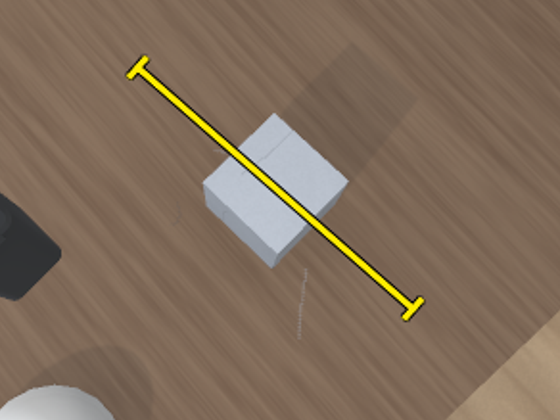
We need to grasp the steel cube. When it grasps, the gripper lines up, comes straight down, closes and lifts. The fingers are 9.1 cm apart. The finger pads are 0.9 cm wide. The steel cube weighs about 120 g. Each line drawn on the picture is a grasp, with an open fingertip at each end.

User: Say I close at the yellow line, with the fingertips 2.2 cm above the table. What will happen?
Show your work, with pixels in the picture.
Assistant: Open fingertips: [137, 67] and [413, 308]
Way in: clear.
The fingers overlap it by 0.3 cm from their tips.
Width at the pads: 2.4 cm
Once gripped, the pads press on it head-on.
Weight: about 120 g
Center of mass: [273, 194], 0.0 cm horizontally from the middle of where it's gripped
The pads can hold that.
Answer: It's held firmly, and lifts cleanly.
